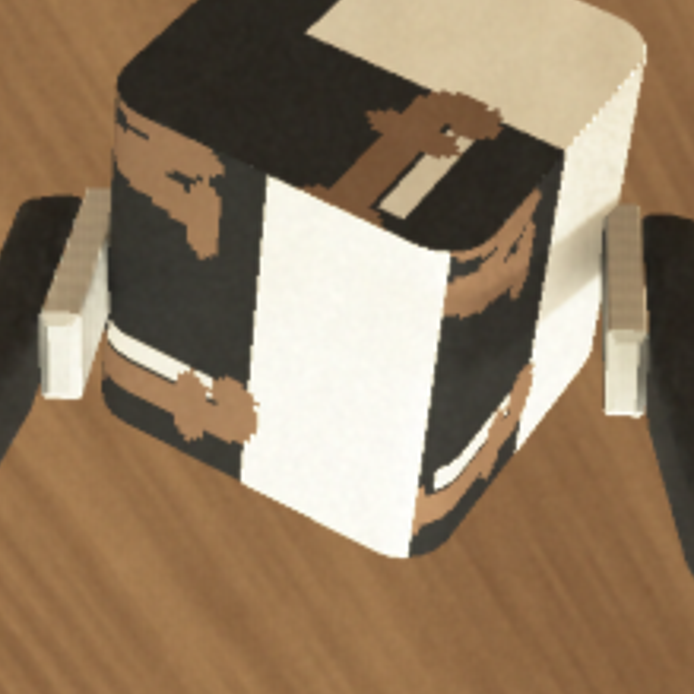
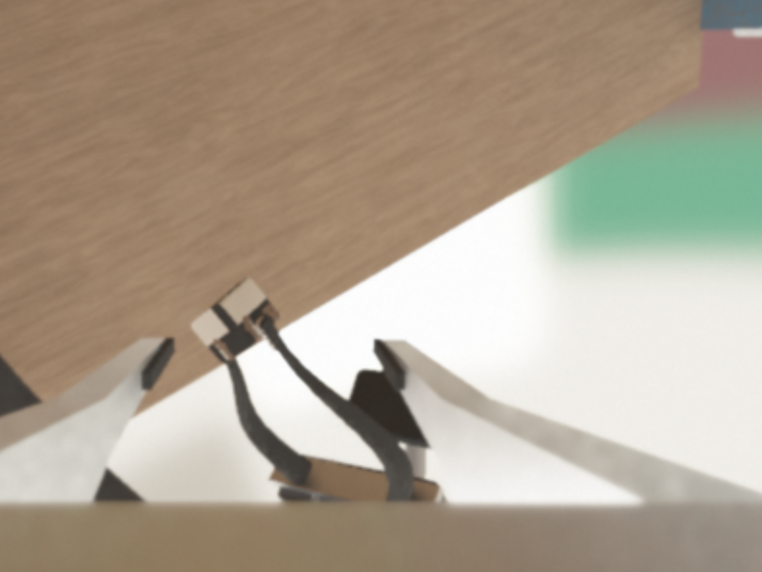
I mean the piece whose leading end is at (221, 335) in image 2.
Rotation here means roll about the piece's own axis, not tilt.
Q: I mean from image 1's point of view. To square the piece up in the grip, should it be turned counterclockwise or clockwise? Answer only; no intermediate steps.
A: counterclockwise
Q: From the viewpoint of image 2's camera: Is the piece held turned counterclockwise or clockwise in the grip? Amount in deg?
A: counterclockwise, 27 deg
